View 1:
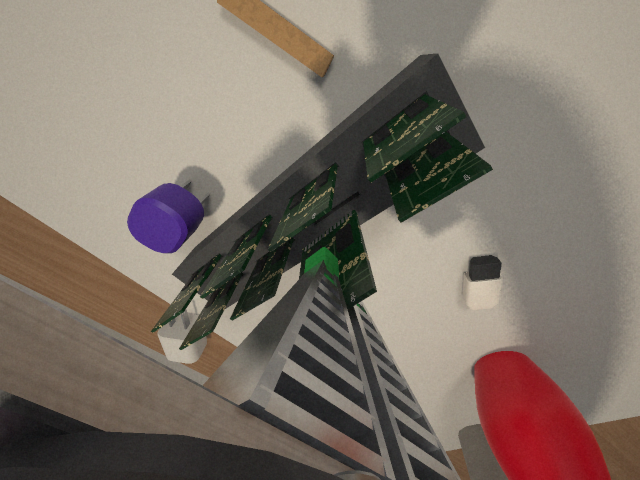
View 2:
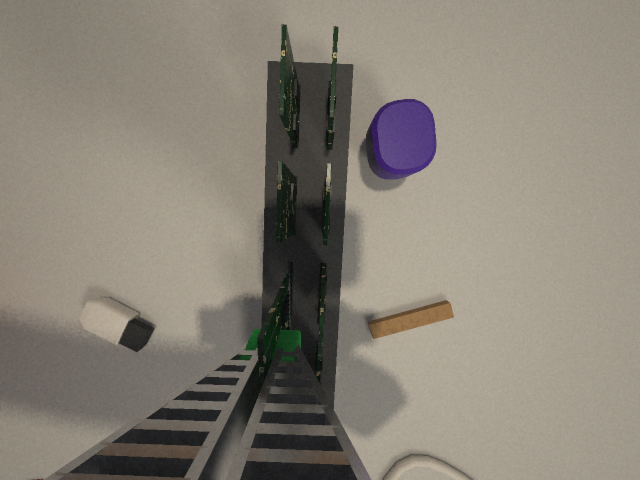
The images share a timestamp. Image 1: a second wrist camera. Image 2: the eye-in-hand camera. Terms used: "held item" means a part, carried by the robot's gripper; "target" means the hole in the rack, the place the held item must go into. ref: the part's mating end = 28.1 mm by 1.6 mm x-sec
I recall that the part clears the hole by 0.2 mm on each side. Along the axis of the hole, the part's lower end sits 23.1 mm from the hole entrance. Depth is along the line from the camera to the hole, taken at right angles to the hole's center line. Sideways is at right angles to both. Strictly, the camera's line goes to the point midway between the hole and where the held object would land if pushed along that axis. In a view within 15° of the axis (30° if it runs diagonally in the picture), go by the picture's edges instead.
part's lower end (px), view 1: [328, 231]
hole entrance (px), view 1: [334, 209]
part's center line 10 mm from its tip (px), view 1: [328, 243]
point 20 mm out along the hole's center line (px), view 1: [332, 231]
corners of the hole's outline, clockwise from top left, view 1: [311, 223], [357, 191], [360, 194], [314, 226]
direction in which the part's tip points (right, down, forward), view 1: [0.01, -0.51, 0.86]
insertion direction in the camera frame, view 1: [0.10, -0.56, 0.82]
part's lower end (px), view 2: [288, 304]
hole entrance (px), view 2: [290, 288]
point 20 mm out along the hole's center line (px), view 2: [284, 301]
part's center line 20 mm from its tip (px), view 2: [280, 329]
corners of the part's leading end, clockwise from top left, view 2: [286, 273], [290, 273], [291, 333], [287, 333]
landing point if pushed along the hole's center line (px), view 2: [294, 289]
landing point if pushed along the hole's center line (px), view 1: [332, 206]
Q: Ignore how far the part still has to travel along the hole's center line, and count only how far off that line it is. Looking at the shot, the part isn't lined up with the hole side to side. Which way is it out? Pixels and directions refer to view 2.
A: Right
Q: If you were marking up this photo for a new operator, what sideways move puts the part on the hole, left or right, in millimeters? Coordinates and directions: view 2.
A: Left, 2.3 mm
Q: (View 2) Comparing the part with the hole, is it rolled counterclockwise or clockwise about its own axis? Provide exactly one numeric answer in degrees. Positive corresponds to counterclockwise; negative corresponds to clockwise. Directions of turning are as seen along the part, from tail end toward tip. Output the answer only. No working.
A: 2
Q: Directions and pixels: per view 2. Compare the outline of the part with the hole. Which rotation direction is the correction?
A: Clockwise
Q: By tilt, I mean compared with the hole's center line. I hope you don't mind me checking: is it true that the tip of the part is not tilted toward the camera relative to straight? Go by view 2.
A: No
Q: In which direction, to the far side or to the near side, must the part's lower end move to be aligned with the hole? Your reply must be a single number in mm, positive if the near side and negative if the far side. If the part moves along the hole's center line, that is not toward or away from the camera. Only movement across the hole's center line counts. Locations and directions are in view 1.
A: -1.8
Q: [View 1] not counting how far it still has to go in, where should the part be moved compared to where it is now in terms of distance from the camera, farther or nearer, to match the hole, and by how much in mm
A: farther, 1.8 mm
